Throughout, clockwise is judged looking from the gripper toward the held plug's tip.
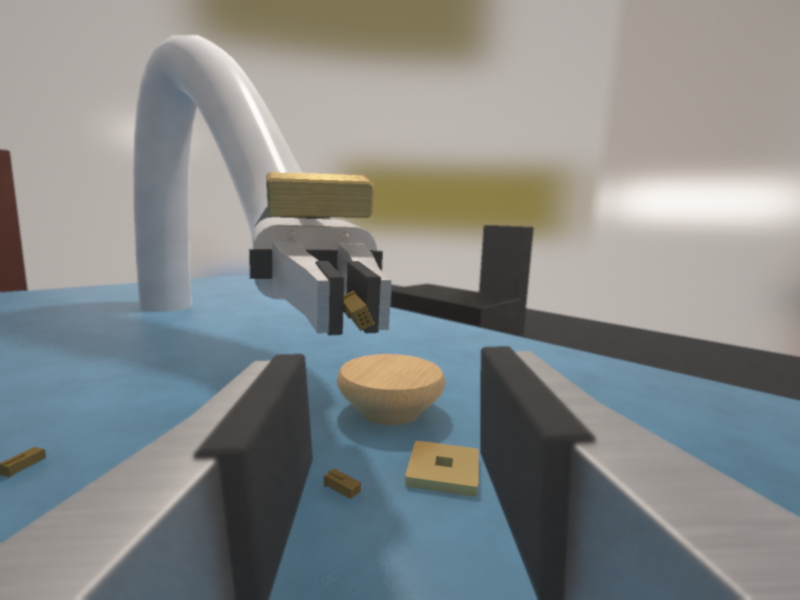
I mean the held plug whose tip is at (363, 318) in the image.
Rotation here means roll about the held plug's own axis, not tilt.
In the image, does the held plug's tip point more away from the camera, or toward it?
Toward
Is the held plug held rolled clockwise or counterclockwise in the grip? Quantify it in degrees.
Clockwise, 25°
